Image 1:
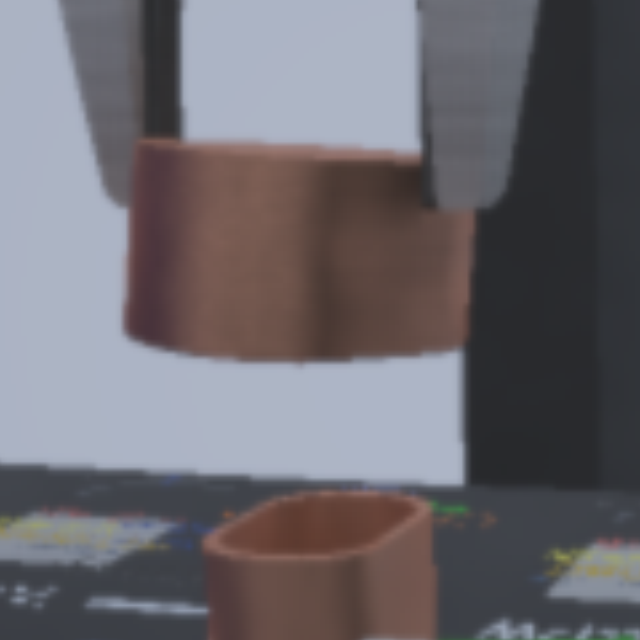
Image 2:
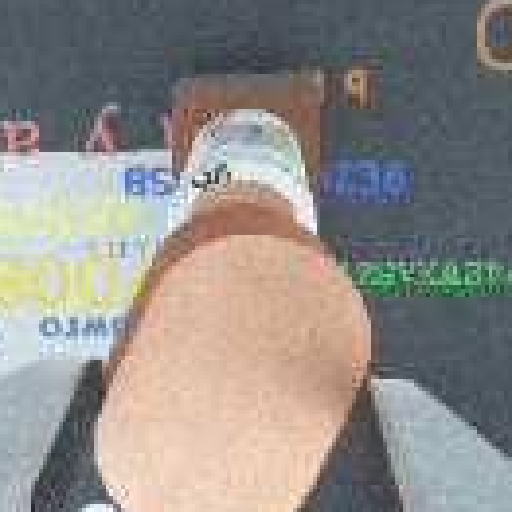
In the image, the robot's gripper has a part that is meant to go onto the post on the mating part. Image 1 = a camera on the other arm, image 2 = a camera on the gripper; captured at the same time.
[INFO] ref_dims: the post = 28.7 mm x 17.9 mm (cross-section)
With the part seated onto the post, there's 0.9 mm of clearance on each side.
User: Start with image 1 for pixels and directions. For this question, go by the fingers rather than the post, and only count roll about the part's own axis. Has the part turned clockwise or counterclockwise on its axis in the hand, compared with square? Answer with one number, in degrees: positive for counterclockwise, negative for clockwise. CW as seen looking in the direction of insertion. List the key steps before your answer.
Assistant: Across its leading end, its midline runs from (153, 349) to (423, 331)
Square in the fingers, that would run from (206, 359) to (373, 323)
So it's rolled about 21° clockwise
Final answer: -21
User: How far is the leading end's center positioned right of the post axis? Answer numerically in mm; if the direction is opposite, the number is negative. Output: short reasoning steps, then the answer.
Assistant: Leading end at (297, 339), post at (320, 523)
Gap along the axis ≈ 18.0 mm
Pushed straight on, it lands at (304, 520)
Its miss has a component of 15.8 px left
Scale that way ≈ 10.19 px/mm
Offset = 15.8 / 10.19 = 1.6 mm
Final answer: -1.6
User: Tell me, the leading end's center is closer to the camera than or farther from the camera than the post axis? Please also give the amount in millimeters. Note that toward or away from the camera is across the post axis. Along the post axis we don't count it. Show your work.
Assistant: Image 1: leading end at (297, 339), post at (320, 523)
Image 2: leading end at (222, 342), post at (240, 302)
Let g be the gap along the axis, d the offset away from image 1's camera, and s the offset to the right in image 1
s ≈ -1.6 mm
In image 1 it looks 17.8 mm out along the axis: 0.97 g + 0.23 d = 17.8
In image 2 it looks 4.9 mm out along the axis: 0.3 g - 0.86 d - 0.41 s = 4.9
Solving: g = 18.0 mm, d = 1.4 mm
Final answer: 1.4 mm farther
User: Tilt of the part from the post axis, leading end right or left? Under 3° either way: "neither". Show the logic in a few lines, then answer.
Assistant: Leading end at (297, 339)
10 mm back along its center line: (304, 236)
If it were straight, that would be at (293, 236)
The difference has a component of 10.2 px right
At about 10.39 px/mm, that's 10.2 / 10.39 = 1.0 mm
Its back end leans asin(1.0 / 10) = 6° that way, so its leading end points left
Final answer: left
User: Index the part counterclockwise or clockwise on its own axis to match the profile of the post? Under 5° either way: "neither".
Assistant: counterclockwise
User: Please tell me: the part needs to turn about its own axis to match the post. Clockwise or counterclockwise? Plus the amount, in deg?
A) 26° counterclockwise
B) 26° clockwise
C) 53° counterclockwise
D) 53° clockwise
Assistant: A
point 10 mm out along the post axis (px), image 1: (316, 422)
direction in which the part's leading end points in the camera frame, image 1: [-0.08, 0.99, 0.12]
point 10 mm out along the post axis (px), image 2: (239, 325)
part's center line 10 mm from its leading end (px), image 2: (228, 368)
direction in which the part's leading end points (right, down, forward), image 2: [-0.07, -0.15, 0.99]
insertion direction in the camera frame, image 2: [0.03, -0.18, 0.98]
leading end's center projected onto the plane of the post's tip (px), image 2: (226, 298)
